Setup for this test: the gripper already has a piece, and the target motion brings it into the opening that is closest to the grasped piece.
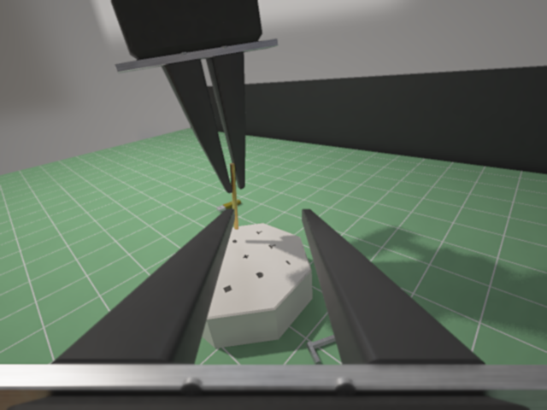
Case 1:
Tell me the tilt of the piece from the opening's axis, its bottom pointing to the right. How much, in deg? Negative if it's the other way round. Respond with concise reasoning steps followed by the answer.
Bottom at (236, 228)
50 mm back along its center line: (233, 187)
If it were straight, that would be at (228, 188)
The difference has a component of 4.8 px to the right
At about 0.96 px/mm, that's 4.8 / 0.96 = 5.0 mm
Its tail end leans asin(5.0 / 50) = 6° that way, so its bottom points to the left
Answer: -6
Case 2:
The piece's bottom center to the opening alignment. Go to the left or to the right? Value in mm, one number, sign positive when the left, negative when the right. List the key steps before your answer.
Bottom at (236, 228), opening at (234, 241)
Gap along the axis ≈ 17.5 mm
Pushed straight in, it lands at (238, 240)
Its miss has a component of 3.8 px to the right
Scale that way ≈ 0.87 px/mm
Offset = 3.8 / 0.87 = 4.4 mm
Answer: 4.4
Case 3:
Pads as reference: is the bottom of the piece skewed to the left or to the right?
left
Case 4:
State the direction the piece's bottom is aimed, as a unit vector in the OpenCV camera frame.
[0.01, 0.91, 0.42]
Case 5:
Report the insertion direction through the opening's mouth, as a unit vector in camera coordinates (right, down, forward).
[0.10, 0.88, 0.46]
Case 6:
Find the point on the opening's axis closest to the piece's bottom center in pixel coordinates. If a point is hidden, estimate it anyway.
(232, 228)
